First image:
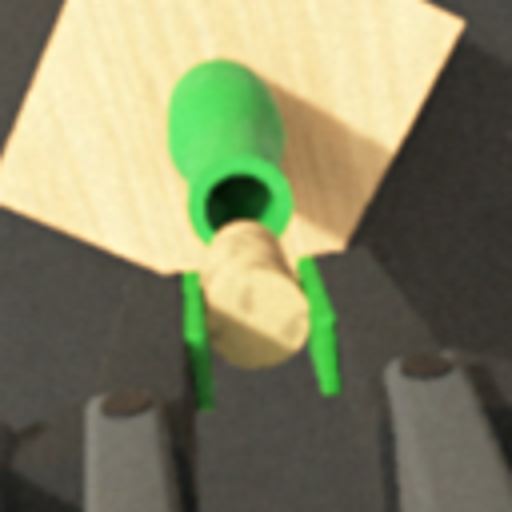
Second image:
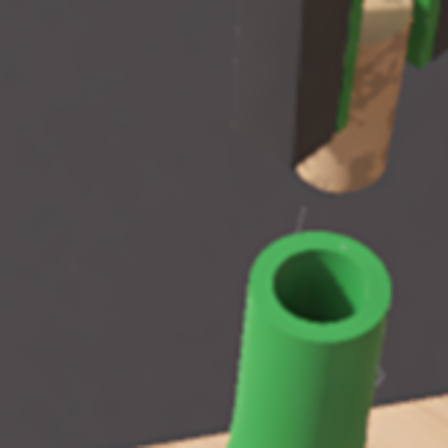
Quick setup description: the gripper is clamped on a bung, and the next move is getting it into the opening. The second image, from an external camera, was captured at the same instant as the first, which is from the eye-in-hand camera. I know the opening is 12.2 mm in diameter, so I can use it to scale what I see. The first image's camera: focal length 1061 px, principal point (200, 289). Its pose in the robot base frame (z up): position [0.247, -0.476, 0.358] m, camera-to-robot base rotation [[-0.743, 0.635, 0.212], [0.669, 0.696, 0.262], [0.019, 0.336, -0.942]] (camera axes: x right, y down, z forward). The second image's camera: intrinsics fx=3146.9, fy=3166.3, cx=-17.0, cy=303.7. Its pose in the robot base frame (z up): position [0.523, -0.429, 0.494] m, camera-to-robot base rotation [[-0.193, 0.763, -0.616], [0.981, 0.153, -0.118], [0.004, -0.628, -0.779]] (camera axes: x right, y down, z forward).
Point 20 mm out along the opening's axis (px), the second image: (334, 180)
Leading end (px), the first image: (246, 258)

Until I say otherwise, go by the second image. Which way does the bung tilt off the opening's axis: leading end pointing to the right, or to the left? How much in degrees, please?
Right, 1°
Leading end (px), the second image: (339, 157)
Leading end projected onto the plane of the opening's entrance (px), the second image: (321, 291)
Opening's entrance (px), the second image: (320, 286)
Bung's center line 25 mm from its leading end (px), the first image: (256, 318)
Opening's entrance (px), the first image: (240, 208)
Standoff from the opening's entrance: 25.1 mm

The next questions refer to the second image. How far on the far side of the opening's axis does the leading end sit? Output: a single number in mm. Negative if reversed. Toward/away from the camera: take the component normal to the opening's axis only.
-0.8
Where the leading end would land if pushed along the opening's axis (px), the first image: (237, 212)
